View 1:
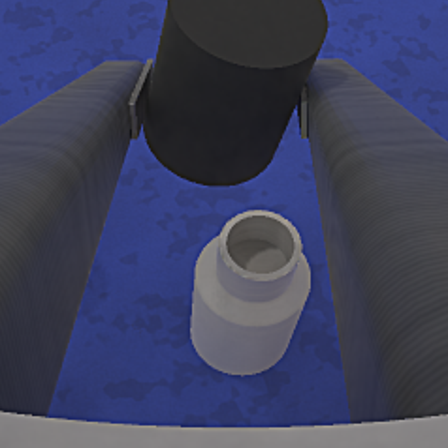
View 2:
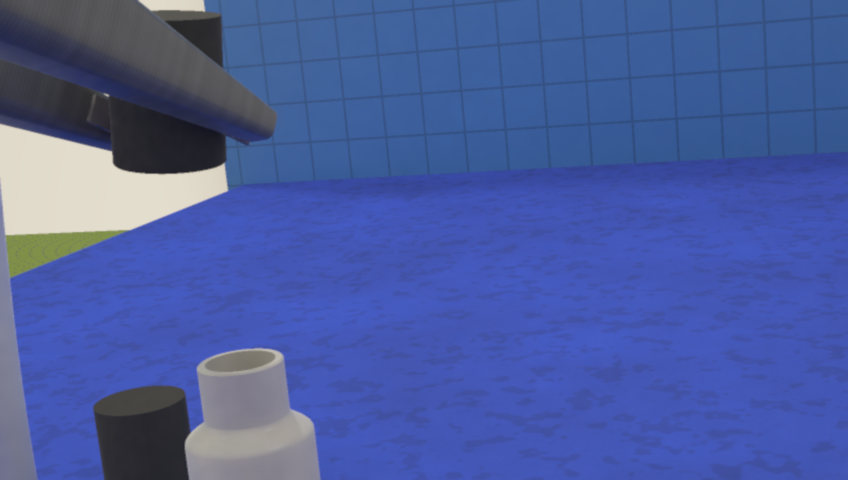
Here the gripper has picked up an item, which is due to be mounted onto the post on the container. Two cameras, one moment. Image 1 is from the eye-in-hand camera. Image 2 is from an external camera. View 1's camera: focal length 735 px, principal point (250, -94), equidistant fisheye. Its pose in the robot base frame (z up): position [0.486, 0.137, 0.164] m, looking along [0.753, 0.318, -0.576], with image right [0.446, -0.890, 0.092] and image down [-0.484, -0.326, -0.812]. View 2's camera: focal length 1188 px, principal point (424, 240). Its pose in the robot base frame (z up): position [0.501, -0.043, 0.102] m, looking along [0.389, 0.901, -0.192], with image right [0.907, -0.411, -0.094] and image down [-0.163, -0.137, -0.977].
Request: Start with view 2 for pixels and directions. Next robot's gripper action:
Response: Tilt the item's tail end 4.8 degrees to the left and 5.9 degrees away from the viewer, pivoting on its leading end. Shift the item 7 mm to the right and 8 mm toward the viewer. Then guide it straight on.
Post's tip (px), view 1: (260, 244)
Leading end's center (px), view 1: (210, 130)
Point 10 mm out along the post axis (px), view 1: (266, 217)
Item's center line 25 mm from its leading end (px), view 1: (249, 8)
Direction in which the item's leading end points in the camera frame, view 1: [-0.22, 0.79, 0.56]
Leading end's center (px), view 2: (170, 162)
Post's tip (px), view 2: (240, 360)
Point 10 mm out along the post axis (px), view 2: (233, 305)
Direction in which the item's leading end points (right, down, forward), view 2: [-0.01, 0.96, 0.27]
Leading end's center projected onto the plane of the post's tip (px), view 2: (196, 355)
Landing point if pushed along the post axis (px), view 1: (200, 244)
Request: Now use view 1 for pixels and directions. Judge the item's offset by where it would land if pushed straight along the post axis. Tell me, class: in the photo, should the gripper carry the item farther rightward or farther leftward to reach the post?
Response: It should carry it farther rightward.
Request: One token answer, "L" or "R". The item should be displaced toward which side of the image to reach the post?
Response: R
